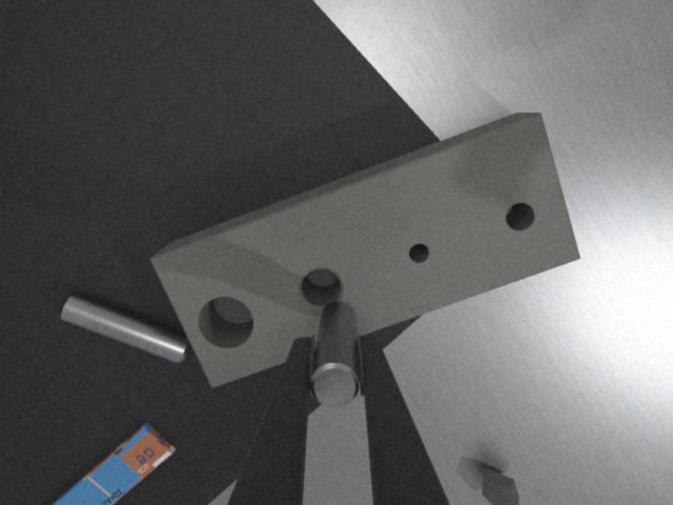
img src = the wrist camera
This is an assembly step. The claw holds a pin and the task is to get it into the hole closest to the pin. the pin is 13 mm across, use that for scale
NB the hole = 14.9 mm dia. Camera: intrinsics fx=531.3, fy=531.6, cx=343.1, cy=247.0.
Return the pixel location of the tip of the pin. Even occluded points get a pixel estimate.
[338, 317]
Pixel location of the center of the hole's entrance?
[321, 288]
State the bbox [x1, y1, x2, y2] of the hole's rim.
[301, 269, 341, 307]
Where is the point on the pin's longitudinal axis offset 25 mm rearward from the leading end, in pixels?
[337, 345]
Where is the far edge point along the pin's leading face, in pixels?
[337, 331]
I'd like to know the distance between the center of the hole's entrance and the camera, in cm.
19.8 cm
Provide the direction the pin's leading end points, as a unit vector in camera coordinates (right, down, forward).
[0.01, -0.22, 0.97]
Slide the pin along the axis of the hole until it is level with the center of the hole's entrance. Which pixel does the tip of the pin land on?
[338, 309]
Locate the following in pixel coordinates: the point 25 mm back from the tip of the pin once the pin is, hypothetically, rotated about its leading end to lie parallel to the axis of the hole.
[338, 347]
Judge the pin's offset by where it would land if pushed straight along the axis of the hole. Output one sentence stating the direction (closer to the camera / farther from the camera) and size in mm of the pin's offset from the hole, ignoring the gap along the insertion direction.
The pin is 8.1 mm farther from the camera.
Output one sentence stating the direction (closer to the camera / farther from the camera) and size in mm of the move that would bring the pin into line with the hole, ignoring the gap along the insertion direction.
Move it 8.1 mm closer to the camera.
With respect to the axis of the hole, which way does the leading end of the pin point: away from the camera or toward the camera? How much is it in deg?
1.2° away
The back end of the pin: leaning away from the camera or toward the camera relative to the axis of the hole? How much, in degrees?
1.2° toward
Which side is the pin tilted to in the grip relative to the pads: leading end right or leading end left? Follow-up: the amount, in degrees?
1.6° right
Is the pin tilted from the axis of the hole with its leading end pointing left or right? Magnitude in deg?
1.3° right
